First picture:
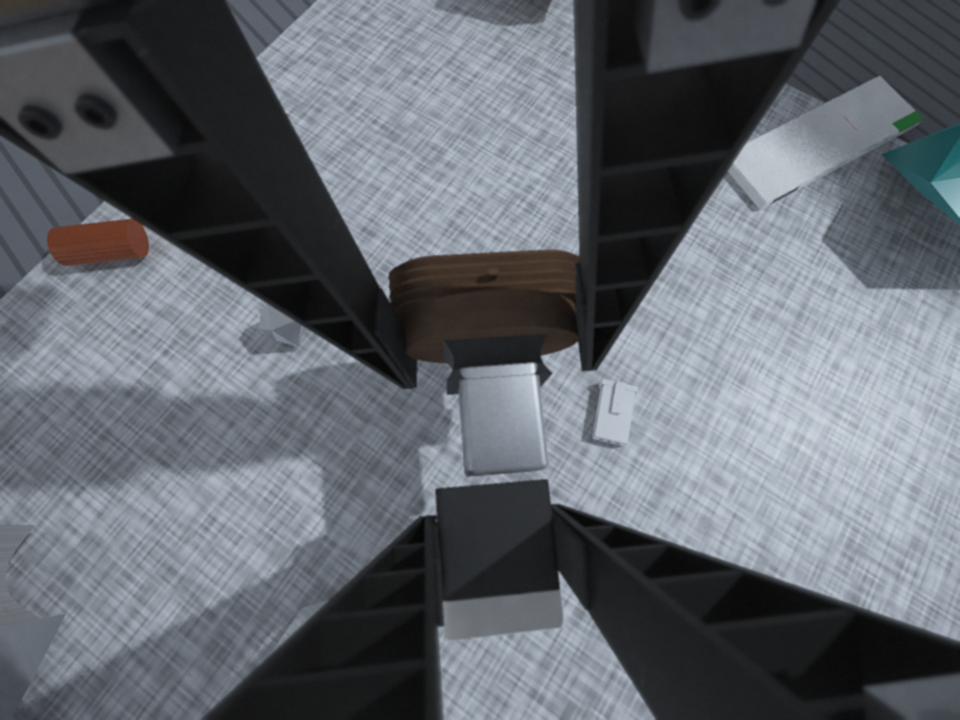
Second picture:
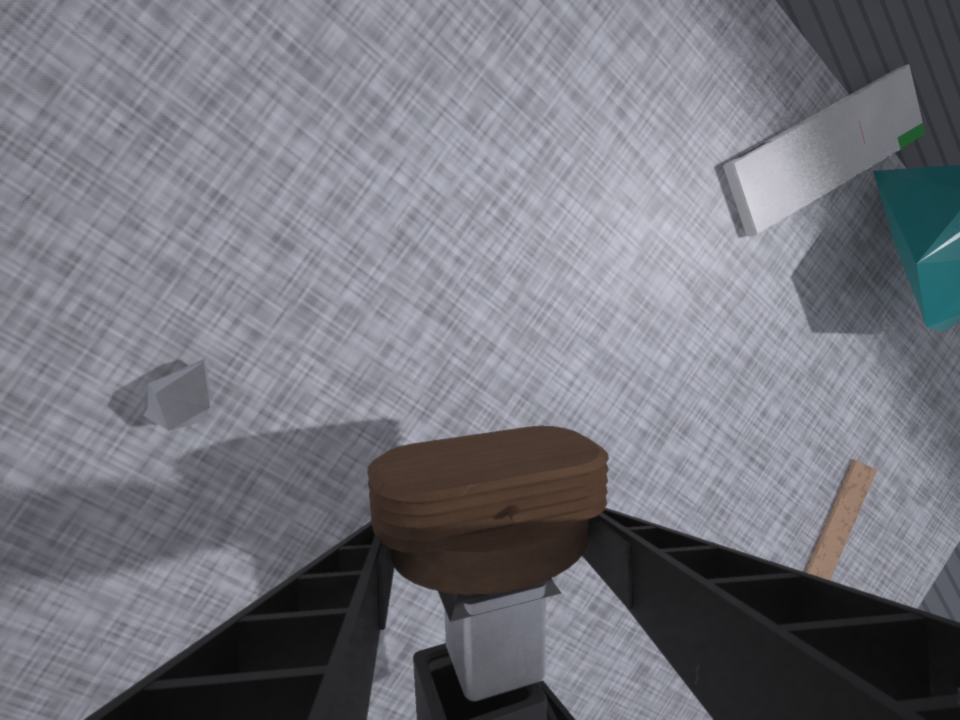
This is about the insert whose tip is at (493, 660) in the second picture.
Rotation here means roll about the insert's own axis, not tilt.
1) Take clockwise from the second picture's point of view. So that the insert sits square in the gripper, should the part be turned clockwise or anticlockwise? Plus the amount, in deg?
clockwise, 12.4 degrees
